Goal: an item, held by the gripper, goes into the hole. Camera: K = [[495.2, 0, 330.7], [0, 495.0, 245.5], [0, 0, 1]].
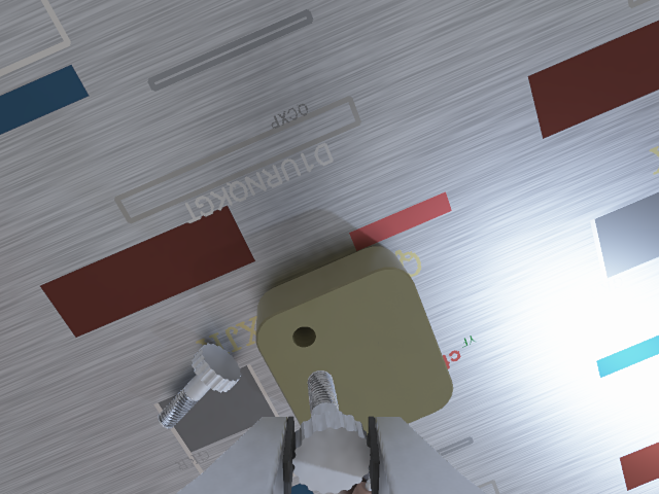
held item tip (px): (320, 381)
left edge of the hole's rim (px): (292, 338)
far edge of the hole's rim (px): (305, 347)
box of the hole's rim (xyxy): [292, 326, 315, 347]
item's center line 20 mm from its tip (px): (326, 422)
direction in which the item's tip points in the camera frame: [-0.11, -0.29, 0.95]
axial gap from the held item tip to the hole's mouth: 28.5 mm
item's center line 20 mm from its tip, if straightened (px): (327, 425)
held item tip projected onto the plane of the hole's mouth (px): (312, 334)
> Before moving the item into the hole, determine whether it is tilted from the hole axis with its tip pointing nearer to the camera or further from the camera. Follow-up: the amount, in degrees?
2.7° further
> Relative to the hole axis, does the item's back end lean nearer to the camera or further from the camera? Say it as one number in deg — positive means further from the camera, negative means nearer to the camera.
-2.7
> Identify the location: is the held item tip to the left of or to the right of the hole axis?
right
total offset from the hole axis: 3.0 mm
